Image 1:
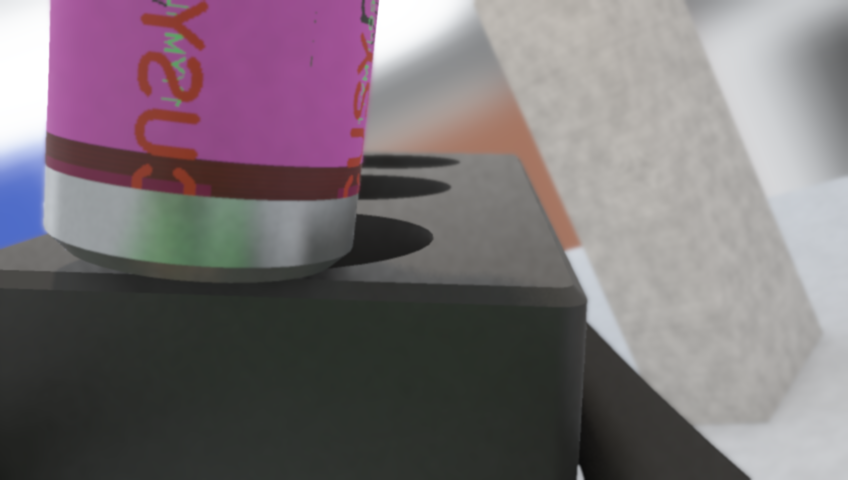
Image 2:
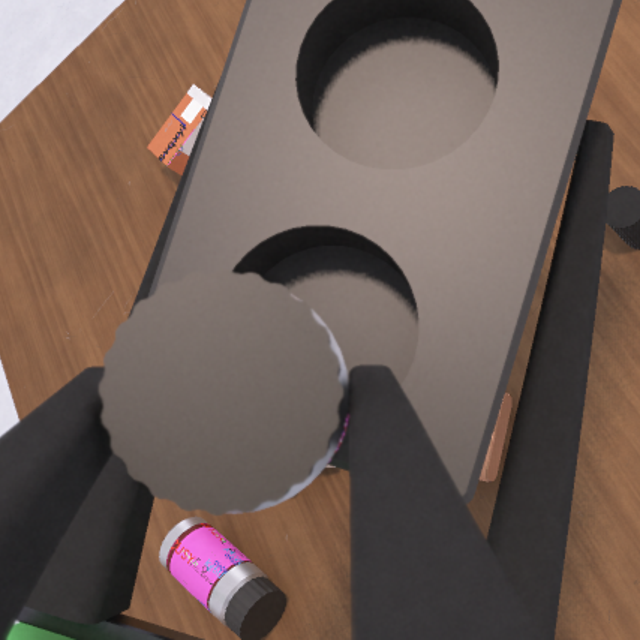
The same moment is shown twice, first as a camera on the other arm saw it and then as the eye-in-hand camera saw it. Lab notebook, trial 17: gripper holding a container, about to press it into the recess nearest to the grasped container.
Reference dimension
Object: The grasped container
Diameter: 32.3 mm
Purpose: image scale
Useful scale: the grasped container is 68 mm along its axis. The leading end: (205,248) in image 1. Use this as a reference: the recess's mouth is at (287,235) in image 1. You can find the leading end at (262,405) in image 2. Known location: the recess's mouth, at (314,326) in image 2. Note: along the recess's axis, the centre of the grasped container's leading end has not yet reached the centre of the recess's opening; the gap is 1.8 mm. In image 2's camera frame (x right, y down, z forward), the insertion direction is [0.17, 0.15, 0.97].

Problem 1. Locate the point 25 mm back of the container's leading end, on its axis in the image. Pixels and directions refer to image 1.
(222,17)
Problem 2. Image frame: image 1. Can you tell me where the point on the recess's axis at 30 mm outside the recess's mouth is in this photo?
(281,1)
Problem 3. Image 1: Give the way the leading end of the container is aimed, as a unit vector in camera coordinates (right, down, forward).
[-0.13, 0.97, 0.18]
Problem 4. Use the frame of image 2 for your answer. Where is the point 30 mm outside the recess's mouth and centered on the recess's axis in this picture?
(287,307)
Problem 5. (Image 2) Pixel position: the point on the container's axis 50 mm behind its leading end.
(234,395)
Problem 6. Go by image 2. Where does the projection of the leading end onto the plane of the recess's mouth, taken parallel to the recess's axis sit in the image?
(263,405)
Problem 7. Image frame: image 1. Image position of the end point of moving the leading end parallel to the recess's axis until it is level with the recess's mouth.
(206,264)
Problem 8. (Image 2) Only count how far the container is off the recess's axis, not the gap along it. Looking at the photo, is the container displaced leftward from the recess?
Yes
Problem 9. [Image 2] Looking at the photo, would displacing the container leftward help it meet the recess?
No
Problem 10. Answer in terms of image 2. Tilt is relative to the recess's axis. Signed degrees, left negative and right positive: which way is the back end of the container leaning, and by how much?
+7°
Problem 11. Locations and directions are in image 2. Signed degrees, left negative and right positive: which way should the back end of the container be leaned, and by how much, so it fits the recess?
-7°
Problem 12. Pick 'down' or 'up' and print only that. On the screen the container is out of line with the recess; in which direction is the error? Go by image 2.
down
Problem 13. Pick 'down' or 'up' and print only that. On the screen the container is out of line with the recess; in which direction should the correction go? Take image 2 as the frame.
up
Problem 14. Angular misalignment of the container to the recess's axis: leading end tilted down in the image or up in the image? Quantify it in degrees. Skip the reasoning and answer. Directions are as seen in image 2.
0°
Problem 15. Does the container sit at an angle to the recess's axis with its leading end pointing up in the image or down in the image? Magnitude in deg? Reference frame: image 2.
0°
